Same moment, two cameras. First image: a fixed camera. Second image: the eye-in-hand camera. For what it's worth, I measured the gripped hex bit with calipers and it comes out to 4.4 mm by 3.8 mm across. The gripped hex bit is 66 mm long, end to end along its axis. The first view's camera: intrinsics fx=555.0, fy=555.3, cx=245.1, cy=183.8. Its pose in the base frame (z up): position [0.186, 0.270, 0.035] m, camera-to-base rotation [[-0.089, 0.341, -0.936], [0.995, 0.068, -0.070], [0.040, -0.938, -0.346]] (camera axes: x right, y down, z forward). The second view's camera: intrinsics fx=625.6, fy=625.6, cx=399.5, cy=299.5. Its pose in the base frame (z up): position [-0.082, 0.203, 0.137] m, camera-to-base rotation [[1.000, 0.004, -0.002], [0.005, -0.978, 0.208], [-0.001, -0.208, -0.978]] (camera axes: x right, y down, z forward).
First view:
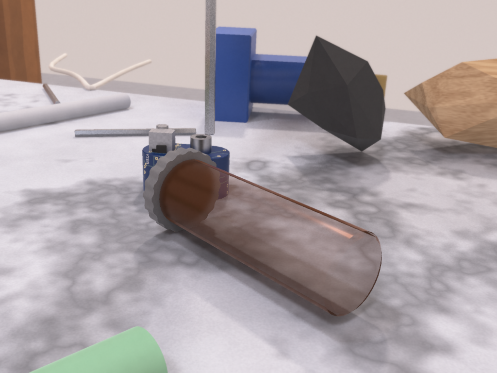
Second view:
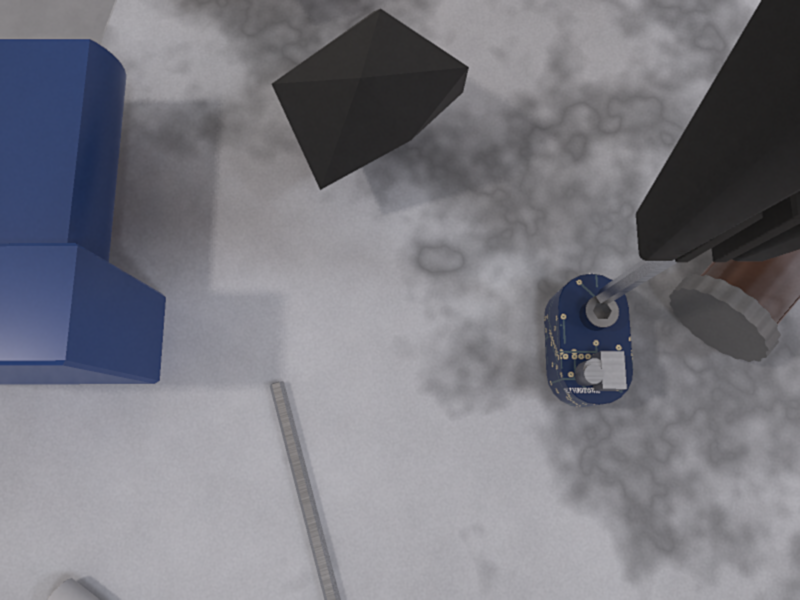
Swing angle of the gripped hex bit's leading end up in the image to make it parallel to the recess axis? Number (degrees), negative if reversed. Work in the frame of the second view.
0
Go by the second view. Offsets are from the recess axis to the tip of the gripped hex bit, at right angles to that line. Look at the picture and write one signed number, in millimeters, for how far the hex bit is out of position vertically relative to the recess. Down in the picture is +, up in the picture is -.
-3.5 mm
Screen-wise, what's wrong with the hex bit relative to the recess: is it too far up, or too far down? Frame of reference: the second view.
It's too far up on the screen.
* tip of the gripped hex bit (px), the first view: (209, 134)
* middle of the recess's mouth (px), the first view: (201, 136)
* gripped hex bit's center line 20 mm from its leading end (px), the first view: (210, 84)
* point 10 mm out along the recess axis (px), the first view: (201, 112)
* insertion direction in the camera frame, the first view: [-0.04, 0.94, 0.35]
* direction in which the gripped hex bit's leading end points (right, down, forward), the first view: [-0.03, 0.94, 0.34]
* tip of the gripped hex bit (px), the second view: (604, 296)
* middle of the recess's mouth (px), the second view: (602, 310)
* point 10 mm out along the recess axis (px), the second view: (615, 303)
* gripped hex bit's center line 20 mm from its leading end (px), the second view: (631, 278)
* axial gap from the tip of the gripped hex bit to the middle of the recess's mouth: 1.4 mm
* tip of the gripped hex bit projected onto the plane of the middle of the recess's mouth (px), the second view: (602, 297)
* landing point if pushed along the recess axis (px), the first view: (209, 137)
